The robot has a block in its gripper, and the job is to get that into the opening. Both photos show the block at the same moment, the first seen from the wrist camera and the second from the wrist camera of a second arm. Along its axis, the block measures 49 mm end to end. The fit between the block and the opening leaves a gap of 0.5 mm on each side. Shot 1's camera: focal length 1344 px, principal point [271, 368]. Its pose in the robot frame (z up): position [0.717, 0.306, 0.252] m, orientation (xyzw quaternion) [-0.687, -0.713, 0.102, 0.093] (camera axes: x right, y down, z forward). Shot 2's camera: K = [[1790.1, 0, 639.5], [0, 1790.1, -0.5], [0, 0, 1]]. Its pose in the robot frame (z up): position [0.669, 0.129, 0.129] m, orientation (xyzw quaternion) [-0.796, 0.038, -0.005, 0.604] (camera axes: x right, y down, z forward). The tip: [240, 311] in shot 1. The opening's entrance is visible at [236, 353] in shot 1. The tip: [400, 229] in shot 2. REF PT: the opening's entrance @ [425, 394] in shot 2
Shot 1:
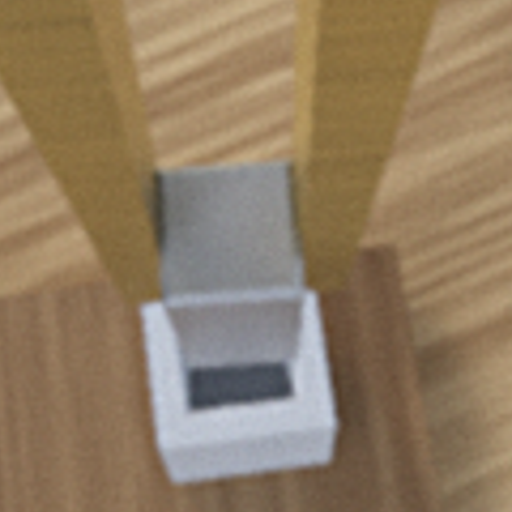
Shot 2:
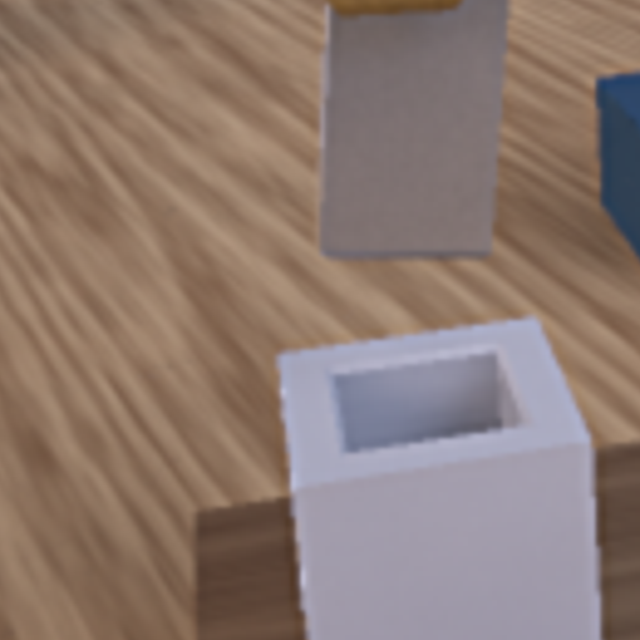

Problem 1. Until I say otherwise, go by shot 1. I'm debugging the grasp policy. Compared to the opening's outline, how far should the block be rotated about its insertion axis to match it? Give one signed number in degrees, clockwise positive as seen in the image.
-4°
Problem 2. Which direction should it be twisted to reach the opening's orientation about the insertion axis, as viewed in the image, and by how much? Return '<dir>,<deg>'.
counterclockwise,4
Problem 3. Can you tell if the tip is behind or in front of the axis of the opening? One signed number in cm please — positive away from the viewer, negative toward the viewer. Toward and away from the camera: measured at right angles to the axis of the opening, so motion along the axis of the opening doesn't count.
0.11
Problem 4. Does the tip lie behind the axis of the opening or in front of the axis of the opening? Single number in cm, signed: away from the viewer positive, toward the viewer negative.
0.11
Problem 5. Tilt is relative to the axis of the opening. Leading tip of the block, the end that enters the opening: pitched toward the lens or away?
Away
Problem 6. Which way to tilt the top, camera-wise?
Away from the camera.
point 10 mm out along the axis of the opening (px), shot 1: [234, 335]
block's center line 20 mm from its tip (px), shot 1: [236, 283]
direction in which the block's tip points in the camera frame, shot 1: [0.00, 0.15, 0.99]
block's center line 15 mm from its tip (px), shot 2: [409, 87]
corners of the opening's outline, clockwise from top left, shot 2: [332, 369], [496, 345], [525, 422], [347, 449]
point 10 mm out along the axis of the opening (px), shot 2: [418, 305]
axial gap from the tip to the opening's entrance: 1.78 cm
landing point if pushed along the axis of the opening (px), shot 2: [413, 390]
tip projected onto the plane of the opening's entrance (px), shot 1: [243, 346]
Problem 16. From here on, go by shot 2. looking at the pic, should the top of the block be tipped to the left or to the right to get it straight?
left
